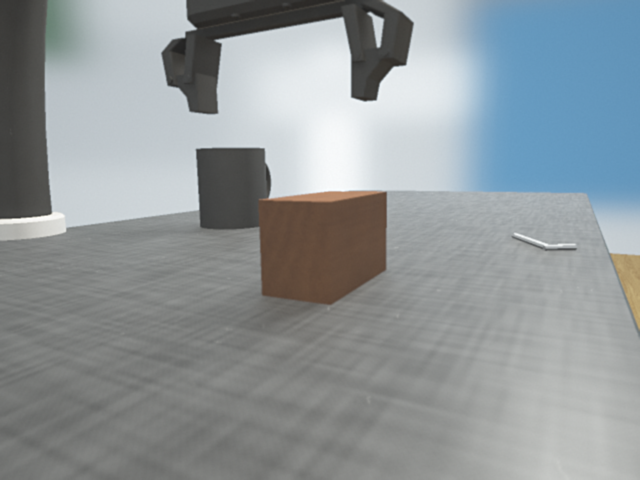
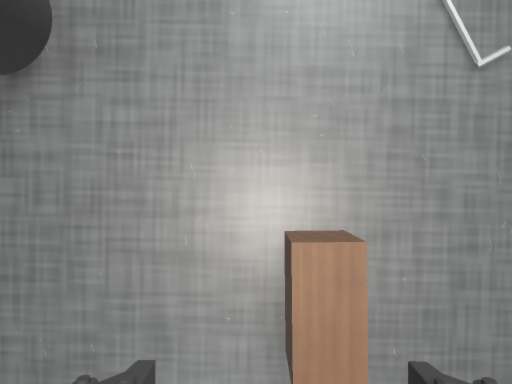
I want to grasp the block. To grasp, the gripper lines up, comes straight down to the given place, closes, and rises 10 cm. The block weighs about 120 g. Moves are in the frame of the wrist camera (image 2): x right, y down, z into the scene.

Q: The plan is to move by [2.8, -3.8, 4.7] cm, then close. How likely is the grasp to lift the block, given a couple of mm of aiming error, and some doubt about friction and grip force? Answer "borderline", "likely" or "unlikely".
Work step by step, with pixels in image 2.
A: Open fingertips: [231, 267] and [422, 267]
Their height above the table: 5.8 cm
Way in: clear.
Between the pads: nothing. They close 0.5 cm short of it.
Answer: unlikely
